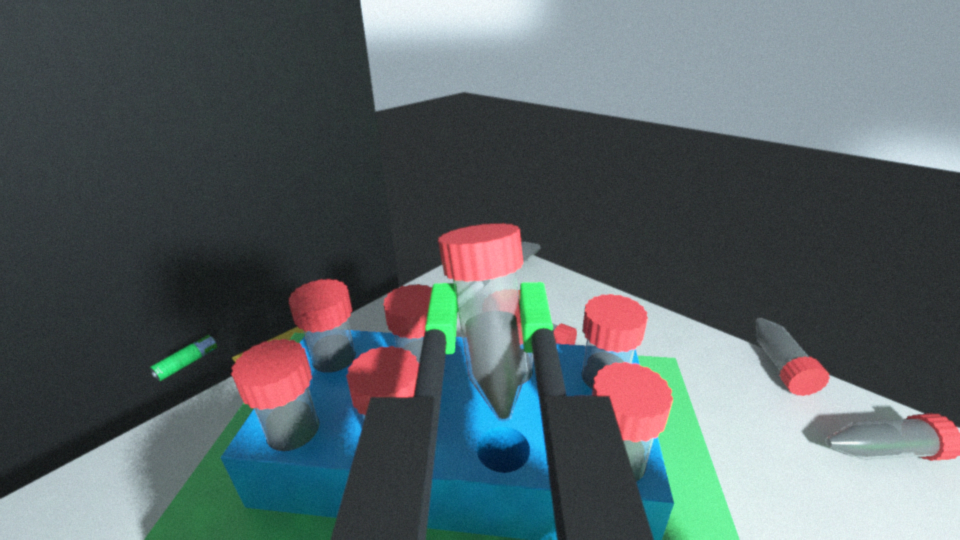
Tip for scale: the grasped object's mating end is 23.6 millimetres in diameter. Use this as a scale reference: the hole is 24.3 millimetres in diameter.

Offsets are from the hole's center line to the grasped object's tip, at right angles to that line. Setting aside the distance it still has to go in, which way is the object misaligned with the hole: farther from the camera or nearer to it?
Nearer

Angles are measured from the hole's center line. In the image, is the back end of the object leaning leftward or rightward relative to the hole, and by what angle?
Leftward, 7°

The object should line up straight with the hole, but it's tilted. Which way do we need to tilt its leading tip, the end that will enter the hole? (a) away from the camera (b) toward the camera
a

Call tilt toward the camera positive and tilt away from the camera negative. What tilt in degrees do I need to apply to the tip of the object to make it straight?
-14°

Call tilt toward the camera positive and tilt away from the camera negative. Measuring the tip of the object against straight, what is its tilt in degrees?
+14°
